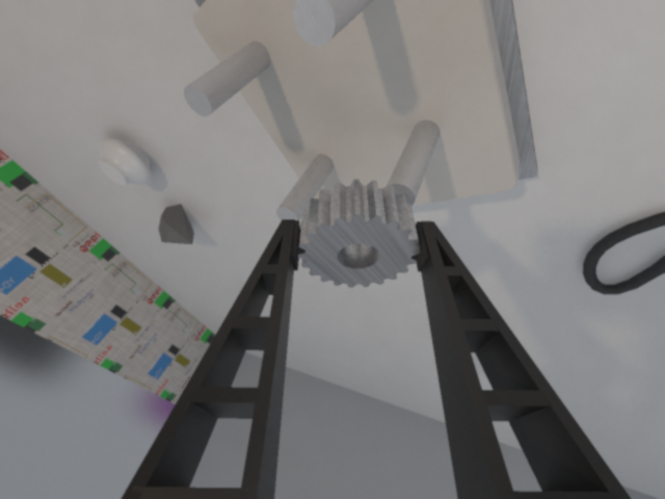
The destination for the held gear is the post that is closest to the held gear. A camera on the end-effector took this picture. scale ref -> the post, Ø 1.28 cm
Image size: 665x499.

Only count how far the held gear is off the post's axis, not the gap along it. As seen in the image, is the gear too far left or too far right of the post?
Too far left

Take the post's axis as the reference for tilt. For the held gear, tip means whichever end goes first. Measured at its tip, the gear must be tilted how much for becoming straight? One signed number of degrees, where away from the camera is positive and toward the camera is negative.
-5.3°

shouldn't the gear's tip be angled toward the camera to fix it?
yes

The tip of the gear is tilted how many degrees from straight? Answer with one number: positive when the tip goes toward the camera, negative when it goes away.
-5.3°

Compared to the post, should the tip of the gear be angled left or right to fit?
Right.
